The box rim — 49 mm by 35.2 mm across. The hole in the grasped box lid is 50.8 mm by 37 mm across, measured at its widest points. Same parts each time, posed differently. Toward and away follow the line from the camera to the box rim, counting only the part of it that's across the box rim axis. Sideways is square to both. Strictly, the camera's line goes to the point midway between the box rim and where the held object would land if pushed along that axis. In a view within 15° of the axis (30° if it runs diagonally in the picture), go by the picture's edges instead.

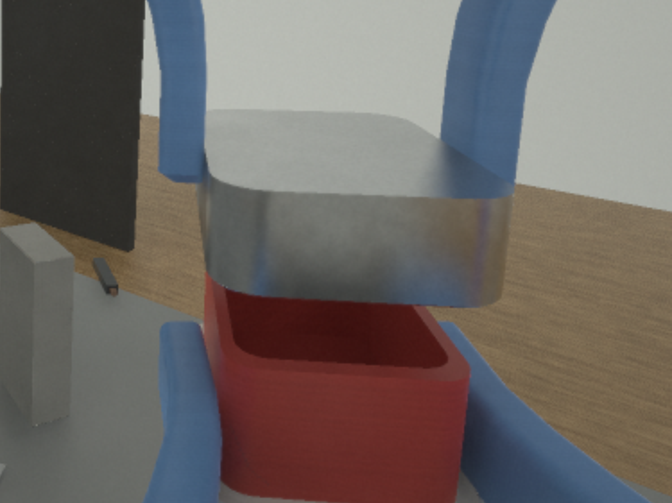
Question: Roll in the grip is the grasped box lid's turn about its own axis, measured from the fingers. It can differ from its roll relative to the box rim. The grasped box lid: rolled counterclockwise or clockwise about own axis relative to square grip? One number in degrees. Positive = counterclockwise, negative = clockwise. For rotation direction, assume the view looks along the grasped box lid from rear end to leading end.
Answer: 0
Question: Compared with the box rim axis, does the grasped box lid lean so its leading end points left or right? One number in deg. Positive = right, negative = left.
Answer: 0
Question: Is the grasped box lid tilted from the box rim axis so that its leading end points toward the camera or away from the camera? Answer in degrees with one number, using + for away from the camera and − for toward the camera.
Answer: 0
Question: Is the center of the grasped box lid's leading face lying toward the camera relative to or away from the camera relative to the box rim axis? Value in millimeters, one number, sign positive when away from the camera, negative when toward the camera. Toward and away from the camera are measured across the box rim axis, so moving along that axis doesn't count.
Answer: 0.0
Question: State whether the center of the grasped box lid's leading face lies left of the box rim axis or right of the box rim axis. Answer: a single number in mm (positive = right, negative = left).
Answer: 0.0
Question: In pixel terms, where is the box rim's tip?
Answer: (315, 294)
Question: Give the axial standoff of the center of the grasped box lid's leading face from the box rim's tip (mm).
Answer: 12.0 mm

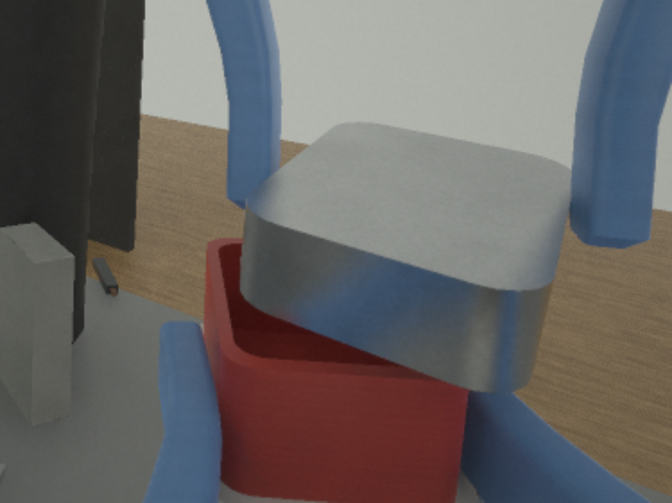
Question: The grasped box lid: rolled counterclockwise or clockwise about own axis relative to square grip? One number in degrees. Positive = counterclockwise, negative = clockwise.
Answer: -14
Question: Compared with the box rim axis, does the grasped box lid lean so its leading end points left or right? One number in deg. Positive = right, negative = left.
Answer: -2
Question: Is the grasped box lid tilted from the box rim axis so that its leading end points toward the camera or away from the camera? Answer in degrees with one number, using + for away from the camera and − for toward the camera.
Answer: 6
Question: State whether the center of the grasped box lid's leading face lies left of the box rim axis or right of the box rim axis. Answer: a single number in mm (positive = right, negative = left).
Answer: 13.9
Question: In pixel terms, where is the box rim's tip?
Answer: (315, 294)
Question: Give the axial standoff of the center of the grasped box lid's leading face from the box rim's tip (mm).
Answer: 6.6 mm

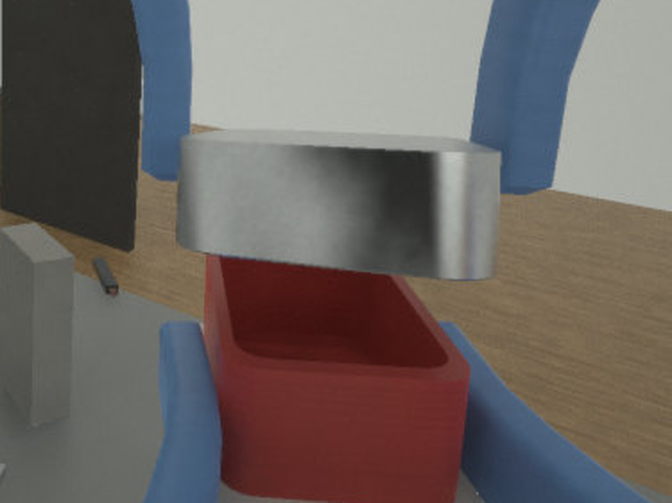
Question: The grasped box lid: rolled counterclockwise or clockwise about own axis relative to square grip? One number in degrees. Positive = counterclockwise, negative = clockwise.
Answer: -16
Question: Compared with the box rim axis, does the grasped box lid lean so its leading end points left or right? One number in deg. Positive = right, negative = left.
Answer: 2
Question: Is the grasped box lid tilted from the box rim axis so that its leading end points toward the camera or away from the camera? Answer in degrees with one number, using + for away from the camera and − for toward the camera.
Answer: -11
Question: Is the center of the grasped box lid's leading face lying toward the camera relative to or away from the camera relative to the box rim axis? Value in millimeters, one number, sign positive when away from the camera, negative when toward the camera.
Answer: -7.0
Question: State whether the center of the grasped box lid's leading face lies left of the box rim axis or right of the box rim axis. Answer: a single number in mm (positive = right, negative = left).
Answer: 1.9
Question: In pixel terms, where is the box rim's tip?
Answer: (315, 294)
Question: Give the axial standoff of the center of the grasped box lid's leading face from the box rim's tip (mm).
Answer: 14.3 mm

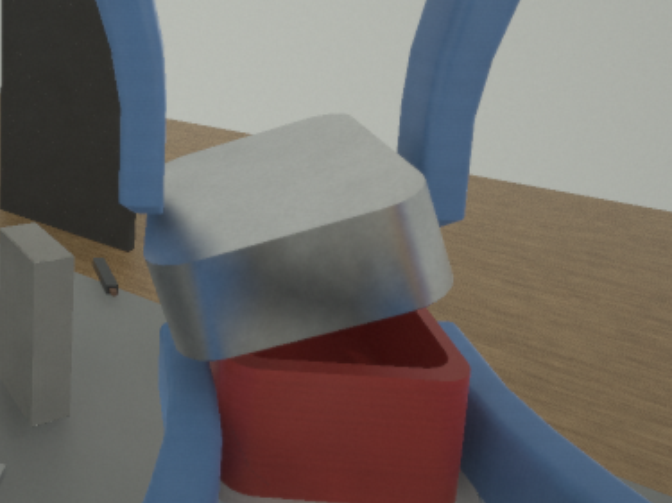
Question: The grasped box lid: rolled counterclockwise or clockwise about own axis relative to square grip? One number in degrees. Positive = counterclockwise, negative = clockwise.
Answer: 0
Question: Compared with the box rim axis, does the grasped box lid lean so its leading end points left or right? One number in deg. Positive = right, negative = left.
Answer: 19
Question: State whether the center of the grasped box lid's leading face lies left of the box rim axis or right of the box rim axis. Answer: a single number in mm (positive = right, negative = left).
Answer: -5.1
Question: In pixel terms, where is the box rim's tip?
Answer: (315, 294)
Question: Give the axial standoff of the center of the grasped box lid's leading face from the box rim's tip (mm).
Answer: 6.9 mm

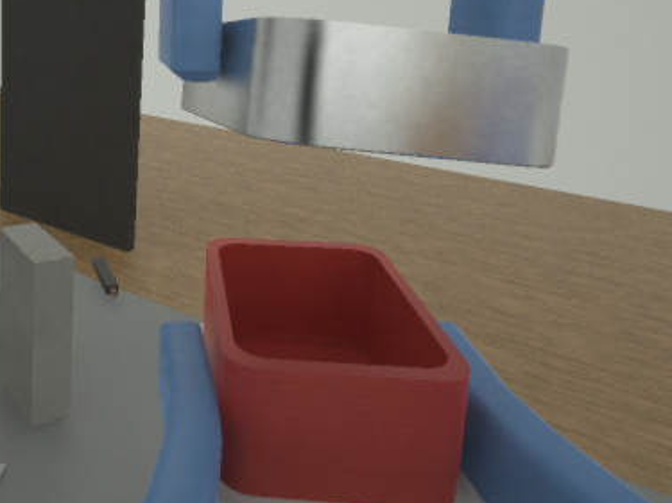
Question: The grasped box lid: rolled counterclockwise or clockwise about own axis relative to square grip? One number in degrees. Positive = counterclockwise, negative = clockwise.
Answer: 0
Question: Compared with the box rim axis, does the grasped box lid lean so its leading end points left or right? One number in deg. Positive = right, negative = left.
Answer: -3
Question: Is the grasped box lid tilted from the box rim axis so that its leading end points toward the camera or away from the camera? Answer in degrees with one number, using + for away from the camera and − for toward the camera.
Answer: -8
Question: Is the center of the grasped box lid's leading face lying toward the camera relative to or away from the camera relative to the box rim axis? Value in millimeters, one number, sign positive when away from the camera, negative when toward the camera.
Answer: -5.6
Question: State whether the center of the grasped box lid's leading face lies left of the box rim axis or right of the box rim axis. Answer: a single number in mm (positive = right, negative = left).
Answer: 0.8
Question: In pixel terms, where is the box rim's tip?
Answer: (315, 294)
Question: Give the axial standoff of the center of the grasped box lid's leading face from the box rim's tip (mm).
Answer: 30.3 mm

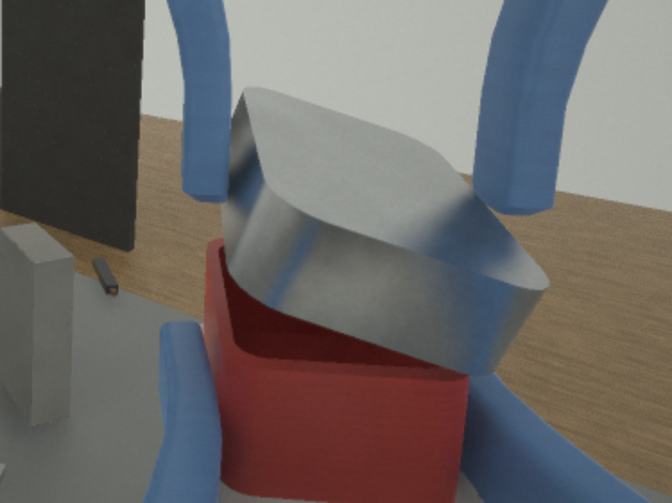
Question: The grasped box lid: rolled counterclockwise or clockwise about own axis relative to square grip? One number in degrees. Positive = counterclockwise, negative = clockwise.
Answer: -1
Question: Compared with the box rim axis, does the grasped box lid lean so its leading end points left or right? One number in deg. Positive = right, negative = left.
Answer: -19
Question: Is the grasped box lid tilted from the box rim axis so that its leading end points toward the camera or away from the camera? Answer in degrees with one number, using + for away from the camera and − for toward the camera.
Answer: 4
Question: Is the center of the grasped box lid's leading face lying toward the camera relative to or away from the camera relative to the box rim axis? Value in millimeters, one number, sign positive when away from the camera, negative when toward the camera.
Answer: 1.5
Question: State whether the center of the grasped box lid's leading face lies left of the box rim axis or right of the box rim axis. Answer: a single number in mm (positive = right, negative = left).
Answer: 2.1
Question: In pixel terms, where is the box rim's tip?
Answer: (315, 294)
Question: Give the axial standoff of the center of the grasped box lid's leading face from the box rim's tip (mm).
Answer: 9.5 mm

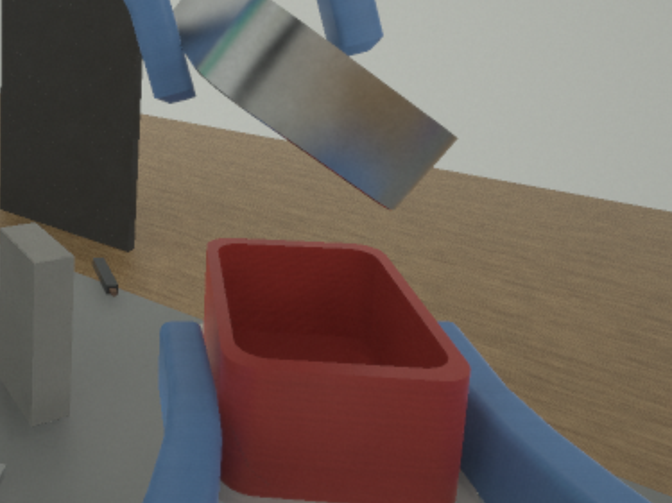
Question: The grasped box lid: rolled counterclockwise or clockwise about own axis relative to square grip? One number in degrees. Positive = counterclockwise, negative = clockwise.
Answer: 8
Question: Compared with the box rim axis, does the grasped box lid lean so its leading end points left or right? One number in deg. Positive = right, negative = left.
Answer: -34
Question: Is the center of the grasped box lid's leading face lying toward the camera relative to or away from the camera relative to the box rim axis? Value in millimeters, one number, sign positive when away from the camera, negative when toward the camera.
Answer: 12.3
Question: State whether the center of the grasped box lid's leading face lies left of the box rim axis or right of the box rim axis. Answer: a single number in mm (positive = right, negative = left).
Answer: -11.0
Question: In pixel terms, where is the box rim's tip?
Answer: (315, 294)
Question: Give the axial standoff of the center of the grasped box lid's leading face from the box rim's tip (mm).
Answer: 30.8 mm

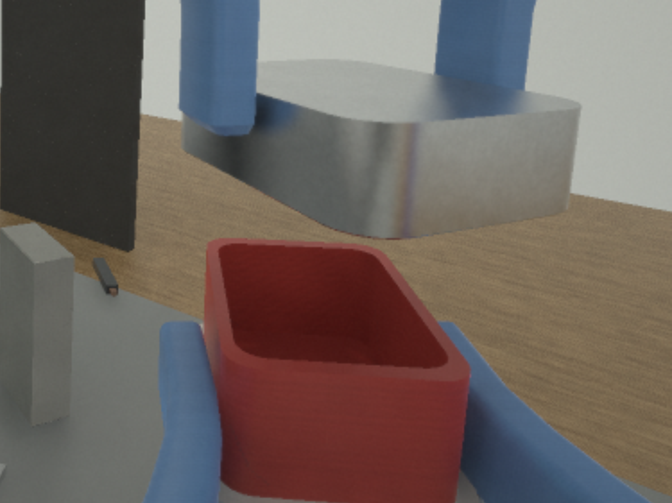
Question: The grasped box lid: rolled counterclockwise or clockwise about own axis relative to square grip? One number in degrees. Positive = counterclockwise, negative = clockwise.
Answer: 5
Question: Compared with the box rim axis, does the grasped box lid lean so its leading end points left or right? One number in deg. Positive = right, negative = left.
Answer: 0
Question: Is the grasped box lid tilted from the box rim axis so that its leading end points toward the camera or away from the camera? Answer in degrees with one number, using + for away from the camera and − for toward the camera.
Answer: 0
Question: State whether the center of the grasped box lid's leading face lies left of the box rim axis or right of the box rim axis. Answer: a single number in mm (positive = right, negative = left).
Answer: 3.7
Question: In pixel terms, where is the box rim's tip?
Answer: (315, 294)
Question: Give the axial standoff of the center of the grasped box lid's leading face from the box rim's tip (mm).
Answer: 22.4 mm
